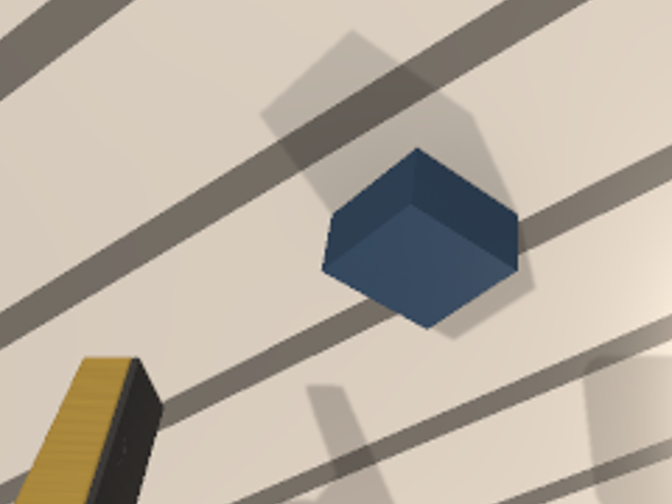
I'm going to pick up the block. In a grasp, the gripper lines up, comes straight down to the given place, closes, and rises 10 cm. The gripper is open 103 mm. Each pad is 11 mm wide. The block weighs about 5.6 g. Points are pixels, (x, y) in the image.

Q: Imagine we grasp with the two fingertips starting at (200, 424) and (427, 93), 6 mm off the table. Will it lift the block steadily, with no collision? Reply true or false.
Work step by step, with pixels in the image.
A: Way in: clear.
The fingers overlap it by 7 mm from their tips.
They only catch its edge, so the first finger pushes it aside.
Answer: false
